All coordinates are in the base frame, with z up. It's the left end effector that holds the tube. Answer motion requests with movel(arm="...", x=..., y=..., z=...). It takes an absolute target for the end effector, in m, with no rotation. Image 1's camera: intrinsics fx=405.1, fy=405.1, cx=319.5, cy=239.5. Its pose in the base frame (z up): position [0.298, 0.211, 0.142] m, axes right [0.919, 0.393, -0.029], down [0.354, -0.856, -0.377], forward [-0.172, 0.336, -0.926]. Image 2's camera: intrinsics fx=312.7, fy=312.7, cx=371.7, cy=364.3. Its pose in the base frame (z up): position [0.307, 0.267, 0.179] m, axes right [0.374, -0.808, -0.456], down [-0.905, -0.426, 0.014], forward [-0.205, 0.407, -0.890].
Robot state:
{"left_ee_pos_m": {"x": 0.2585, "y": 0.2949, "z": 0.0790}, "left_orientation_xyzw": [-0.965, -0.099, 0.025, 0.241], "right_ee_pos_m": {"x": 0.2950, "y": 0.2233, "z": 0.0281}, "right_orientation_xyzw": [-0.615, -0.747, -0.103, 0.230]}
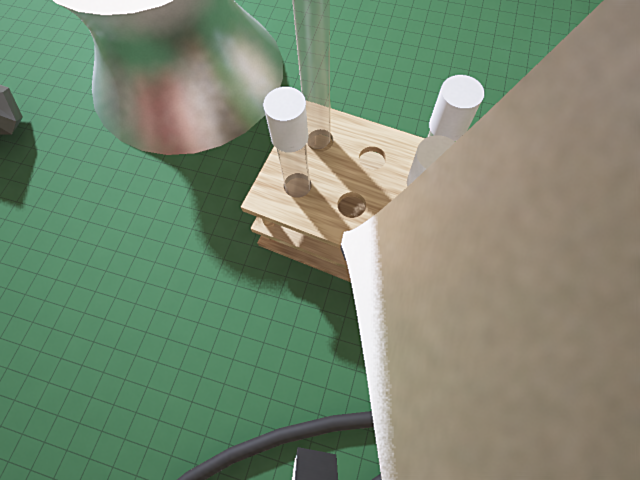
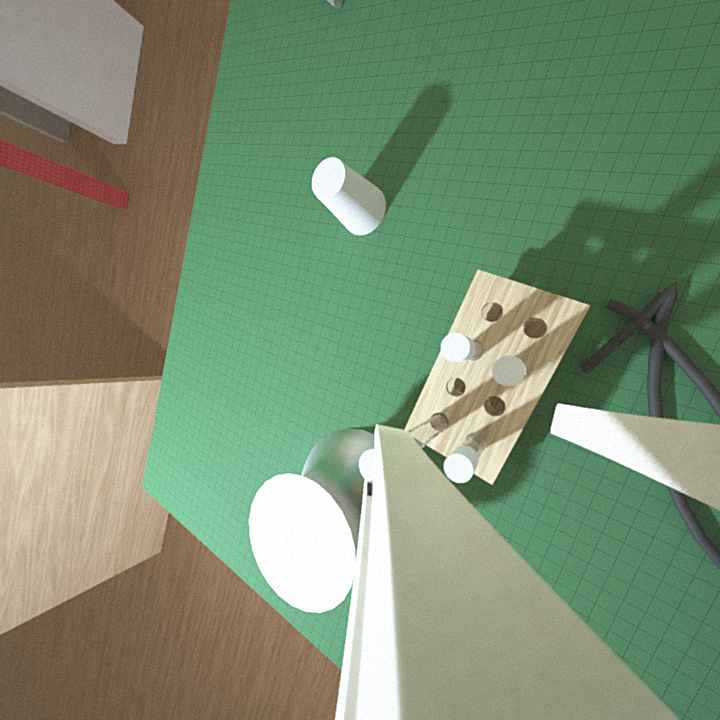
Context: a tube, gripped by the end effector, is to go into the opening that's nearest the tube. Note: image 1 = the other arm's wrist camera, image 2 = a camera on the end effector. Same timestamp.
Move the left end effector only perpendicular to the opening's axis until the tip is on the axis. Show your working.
Now at {"x": 0.2585, "y": 0.2949, "z": 0.0790}
Move by {"x": 0.0007, "y": 0.0002, "z": 0.0000}
x: 0.2585 + 0.0007 = 0.2592
y: 0.2949 + 0.0002 = 0.2951
z: 0.0790 + 0.0000 = 0.0790
=> movel(arm="left", x=0.2592, y=0.2951, z=0.0790)
